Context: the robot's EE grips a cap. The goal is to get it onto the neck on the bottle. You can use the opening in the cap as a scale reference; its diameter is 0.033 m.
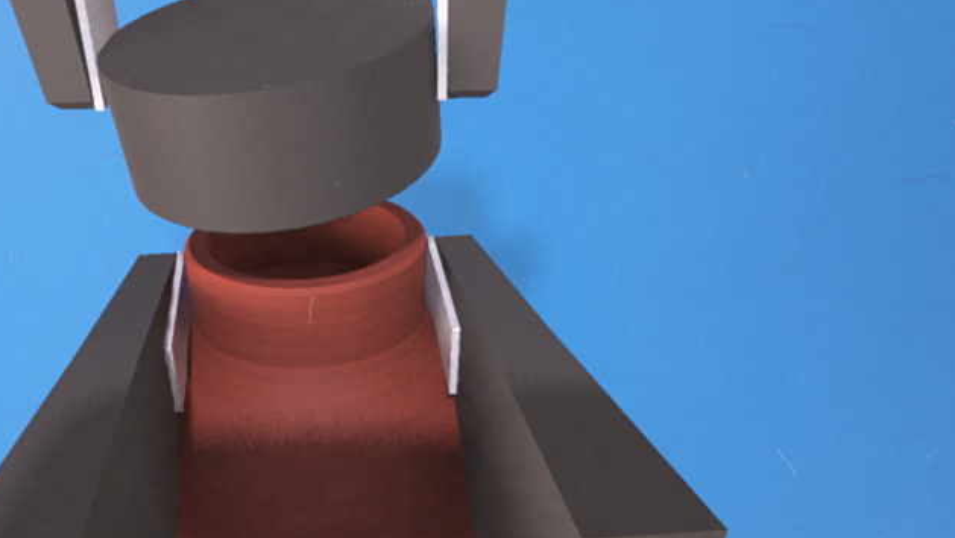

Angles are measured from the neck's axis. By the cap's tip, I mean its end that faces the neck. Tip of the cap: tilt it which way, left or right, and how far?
5.4° to the left
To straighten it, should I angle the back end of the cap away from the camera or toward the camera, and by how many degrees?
Away from the camera, 4.5 degrees
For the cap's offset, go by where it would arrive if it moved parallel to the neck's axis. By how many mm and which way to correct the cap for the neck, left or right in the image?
2 mm right
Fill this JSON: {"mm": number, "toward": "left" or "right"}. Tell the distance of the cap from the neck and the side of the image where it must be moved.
{"mm": 2, "toward": "right"}
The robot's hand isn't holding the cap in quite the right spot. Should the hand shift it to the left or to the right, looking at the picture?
It should shift it to the right.
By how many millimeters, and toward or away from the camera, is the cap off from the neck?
7 mm toward the camera.
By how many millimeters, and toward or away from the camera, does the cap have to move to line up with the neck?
7 mm away from the camera.
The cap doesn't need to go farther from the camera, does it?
Yes, it does.
